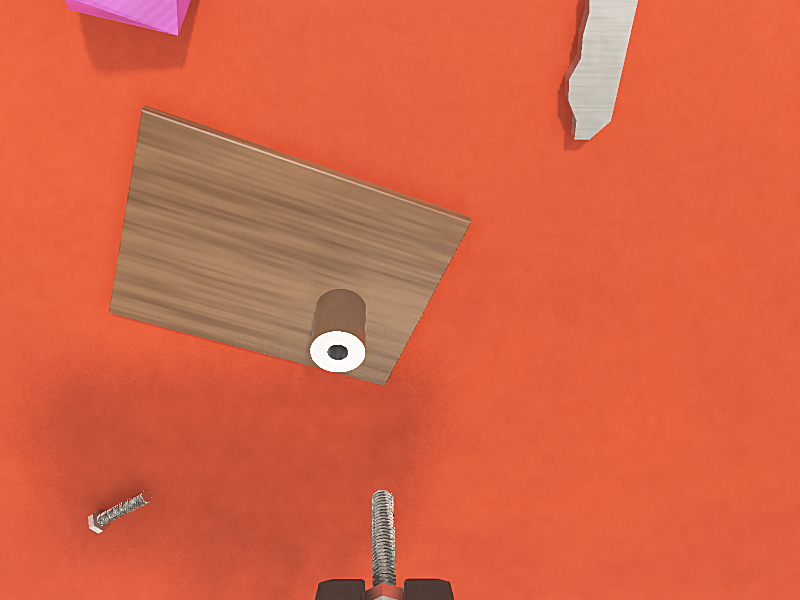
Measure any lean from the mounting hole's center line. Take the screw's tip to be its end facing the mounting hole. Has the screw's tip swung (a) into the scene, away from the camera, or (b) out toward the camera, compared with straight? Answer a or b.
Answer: a
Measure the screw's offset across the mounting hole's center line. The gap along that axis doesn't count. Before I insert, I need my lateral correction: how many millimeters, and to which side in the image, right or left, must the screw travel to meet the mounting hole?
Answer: 7.6 mm, left
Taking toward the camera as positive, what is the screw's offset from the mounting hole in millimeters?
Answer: -2.8 mm
